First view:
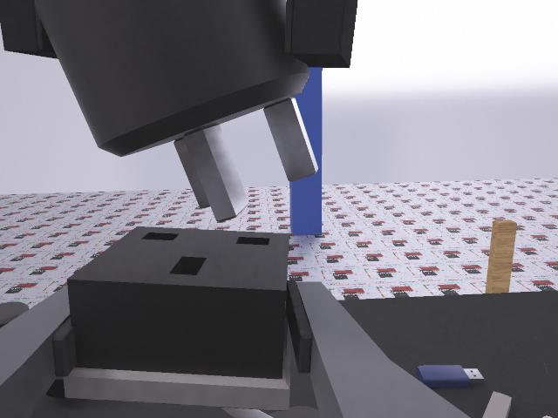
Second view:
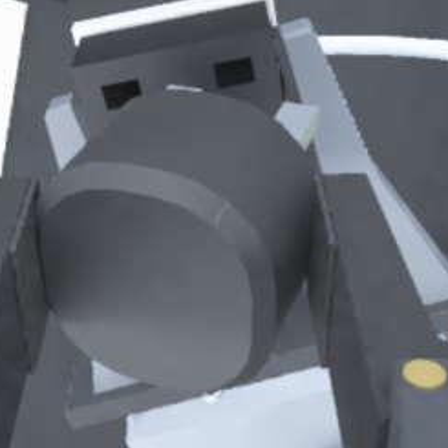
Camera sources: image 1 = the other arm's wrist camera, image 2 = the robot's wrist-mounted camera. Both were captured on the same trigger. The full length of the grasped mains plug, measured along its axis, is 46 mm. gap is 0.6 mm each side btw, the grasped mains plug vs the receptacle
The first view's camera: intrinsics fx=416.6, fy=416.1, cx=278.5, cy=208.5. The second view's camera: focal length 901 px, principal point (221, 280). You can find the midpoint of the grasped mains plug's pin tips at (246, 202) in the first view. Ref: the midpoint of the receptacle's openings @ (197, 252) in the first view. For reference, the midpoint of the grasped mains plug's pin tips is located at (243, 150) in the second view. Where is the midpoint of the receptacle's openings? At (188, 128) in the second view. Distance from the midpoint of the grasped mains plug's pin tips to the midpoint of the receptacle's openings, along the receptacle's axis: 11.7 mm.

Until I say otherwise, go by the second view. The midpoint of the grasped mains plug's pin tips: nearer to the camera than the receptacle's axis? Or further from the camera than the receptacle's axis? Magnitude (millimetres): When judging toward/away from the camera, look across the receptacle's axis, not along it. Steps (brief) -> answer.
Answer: The second view: leading end at (243, 150), receptacle at (188, 128)
The first view: leading end at (246, 202), receptacle at (197, 252)
Let g be the gap along the axis, d the offset away from the second view's camera, and s the offset to the right in the second view
s ≈ 10.4 mm
In the second view it looks 3.8 mm out along the axis: 0.41 g + 0.91 d - 0.06 s = 3.8
In the first view it looks 9.8 mm out along the axis: 0.94 g - 0.31 d - 0.13 s = 9.8
Solving: g = 11.7 mm, d = -0.4 mm
=> 0.4 mm nearer

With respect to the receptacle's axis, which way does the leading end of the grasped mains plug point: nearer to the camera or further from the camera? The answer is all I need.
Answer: nearer

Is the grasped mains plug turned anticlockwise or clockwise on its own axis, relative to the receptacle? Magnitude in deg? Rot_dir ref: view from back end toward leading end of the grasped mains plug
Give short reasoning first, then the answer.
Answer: Across its leading end, its midline runs from (173, 138) to (316, 162)
Matched to the receptacle, that would run from (175, 151) to (316, 149)
So it's rolled about 11° clockwise
=> 11° clockwise

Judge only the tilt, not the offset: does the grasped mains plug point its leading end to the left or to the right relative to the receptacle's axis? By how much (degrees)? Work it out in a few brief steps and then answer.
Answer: Leading end at (243, 150)
30 mm back along its center line: (184, 238)
If it were straight, that would be at (251, 232)
The difference has a component of 67.6 px to the left
At about 6.2 px/mm, that's 67.6 / 6.2 = 10.9 mm
Its back end leans asin(10.9 / 30) = 21° that way, so its leading end points to the right
=> 21° right
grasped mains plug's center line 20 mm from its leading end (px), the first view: (209, 107)
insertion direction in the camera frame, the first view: [-0.04, 0.97, 0.24]
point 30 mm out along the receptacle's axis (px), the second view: (187, 202)
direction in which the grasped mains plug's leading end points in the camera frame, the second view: [0.34, -0.59, 0.74]
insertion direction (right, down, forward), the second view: [-0.02, -0.56, 0.83]
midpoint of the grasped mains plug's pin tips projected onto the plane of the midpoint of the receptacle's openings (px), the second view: (241, 124)
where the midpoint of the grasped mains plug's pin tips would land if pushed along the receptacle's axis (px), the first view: (245, 256)

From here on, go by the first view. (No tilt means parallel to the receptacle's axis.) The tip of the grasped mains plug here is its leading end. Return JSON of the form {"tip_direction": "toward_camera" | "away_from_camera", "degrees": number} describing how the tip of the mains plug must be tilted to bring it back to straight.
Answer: {"tip_direction": "away_from_camera", "degrees": 4}

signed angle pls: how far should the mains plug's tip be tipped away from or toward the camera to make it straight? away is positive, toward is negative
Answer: +4°
